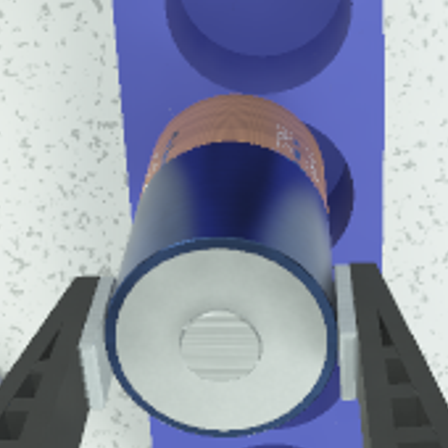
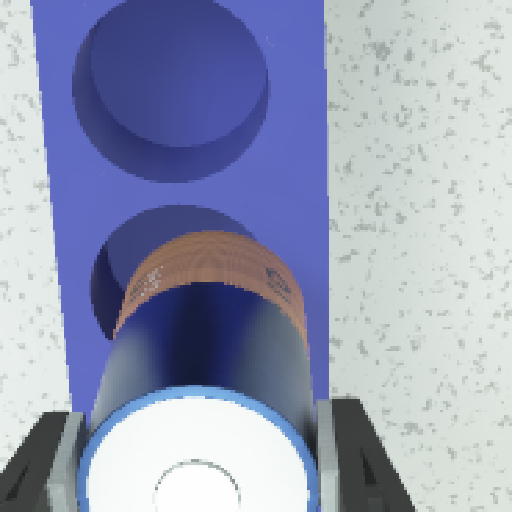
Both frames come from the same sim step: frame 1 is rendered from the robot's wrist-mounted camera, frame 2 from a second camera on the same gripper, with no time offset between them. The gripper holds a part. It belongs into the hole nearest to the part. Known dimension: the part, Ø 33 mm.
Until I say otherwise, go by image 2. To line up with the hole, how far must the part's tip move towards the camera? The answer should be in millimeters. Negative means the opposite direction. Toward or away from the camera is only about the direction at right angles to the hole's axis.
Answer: 3.7
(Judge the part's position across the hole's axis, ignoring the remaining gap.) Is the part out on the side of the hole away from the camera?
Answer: Yes
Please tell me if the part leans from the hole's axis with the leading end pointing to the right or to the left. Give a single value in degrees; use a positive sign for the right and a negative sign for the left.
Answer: 0
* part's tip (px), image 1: [237, 175]
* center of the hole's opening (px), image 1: [266, 197]
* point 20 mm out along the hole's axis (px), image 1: [265, 243]
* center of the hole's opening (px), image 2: [182, 293]
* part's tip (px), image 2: [213, 316]
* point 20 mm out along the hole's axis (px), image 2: [175, 338]
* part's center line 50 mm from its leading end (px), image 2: [201, 454]
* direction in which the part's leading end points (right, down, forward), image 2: [0.11, -0.43, 0.90]
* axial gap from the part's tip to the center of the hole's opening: 0.2 mm
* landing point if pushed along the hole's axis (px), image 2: [213, 316]
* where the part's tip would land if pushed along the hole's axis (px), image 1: [237, 175]
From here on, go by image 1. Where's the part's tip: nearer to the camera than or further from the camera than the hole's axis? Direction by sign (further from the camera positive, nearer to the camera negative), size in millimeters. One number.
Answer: -4.1
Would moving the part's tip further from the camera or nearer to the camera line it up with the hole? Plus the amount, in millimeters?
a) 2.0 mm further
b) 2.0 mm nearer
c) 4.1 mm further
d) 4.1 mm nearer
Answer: c
